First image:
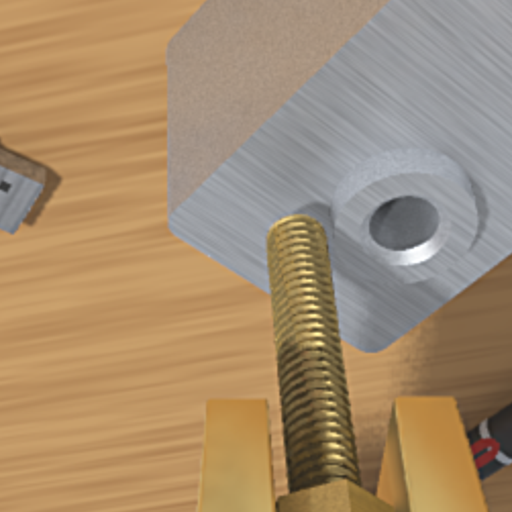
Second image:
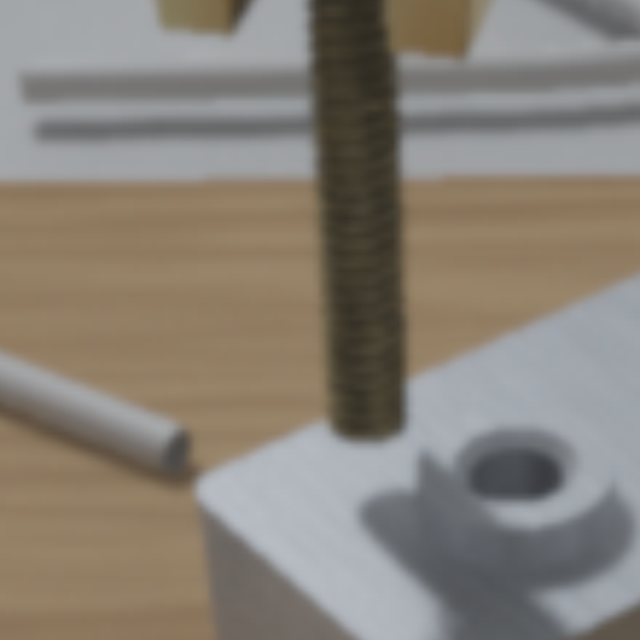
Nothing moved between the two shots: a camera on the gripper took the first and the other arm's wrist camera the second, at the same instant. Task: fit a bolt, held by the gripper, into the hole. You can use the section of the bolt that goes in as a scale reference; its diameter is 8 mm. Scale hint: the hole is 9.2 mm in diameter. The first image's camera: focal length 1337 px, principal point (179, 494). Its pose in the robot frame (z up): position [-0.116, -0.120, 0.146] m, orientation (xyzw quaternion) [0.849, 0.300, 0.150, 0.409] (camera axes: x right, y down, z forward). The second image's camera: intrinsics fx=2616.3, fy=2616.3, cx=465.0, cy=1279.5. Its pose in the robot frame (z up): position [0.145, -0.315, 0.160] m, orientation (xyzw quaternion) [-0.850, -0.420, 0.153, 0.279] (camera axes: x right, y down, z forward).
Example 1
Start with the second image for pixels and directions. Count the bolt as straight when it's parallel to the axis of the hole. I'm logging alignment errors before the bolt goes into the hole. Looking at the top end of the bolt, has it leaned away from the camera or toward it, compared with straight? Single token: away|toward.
away
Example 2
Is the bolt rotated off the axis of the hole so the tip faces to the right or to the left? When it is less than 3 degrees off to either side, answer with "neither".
neither
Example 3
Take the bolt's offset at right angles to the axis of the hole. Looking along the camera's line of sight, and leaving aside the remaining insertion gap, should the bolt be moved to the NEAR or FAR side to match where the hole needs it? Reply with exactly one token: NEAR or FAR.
NEAR
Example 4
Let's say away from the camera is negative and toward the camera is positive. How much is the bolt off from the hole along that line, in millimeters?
-4.3 mm
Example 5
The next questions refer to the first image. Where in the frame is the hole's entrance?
(405, 230)
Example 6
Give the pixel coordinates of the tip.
(295, 238)
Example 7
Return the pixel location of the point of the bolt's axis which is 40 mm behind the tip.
(321, 460)
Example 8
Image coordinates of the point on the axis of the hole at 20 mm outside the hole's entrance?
(424, 340)
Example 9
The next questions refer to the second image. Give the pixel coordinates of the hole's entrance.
(516, 464)
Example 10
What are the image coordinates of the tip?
(367, 425)
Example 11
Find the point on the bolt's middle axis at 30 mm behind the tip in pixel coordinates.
(355, 104)
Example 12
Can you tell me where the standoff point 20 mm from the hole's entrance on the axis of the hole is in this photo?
(513, 268)
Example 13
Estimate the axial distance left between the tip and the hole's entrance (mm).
1.8 mm
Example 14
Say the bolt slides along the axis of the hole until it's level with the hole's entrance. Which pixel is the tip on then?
(368, 442)
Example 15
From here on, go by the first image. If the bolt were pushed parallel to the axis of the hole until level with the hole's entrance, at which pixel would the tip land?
(294, 228)
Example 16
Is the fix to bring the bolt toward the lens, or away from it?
Away from the lens, 3.4 mm.
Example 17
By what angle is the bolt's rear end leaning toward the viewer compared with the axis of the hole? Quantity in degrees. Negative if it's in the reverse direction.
5
